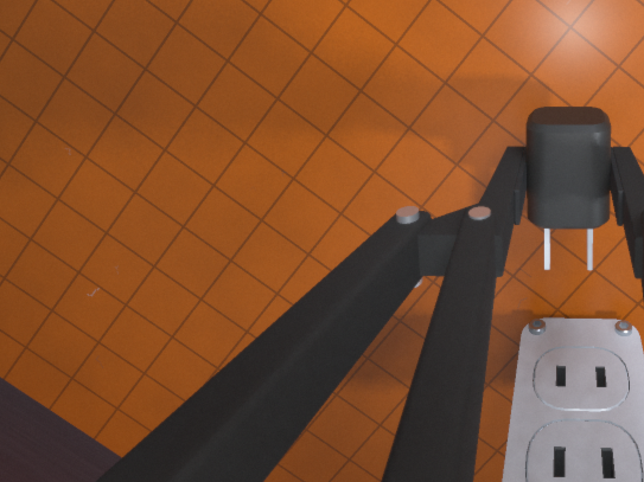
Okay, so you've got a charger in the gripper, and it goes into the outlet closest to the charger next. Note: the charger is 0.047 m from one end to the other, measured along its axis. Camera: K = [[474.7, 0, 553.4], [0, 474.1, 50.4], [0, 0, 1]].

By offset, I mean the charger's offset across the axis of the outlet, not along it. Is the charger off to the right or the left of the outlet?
It's off to the left.

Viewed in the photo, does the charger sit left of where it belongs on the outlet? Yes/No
Yes

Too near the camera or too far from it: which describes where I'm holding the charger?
Too near the camera.

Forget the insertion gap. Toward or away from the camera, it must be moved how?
Away from the camera

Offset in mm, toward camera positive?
1.1 mm
